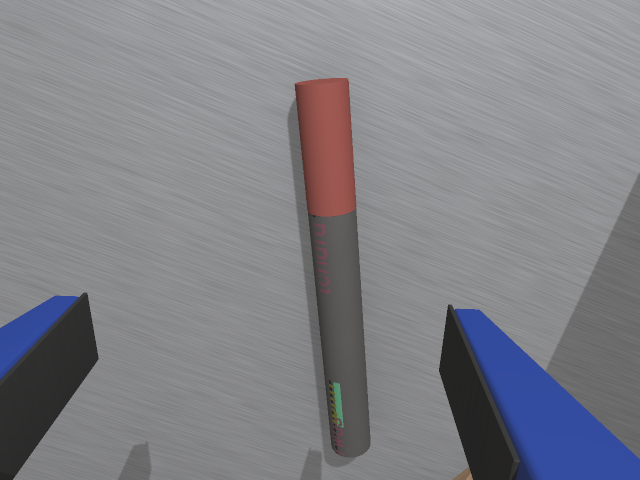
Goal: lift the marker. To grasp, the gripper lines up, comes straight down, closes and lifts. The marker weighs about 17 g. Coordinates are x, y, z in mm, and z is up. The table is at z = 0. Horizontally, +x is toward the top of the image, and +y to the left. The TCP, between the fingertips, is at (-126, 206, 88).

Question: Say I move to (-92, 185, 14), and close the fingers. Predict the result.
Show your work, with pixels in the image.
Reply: Open fingertips: (257, 88) and (476, 94)
Their height above the table: 14 mm
Way in: clear.
The fingers overlap it by 2 mm from their tips.
They meet a corner or a slope.
That's too steep for friction to hold.
Answer: It slips out as the fingers close.

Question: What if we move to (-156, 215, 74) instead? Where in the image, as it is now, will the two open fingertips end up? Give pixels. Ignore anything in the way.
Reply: (103, 407) and (378, 416)
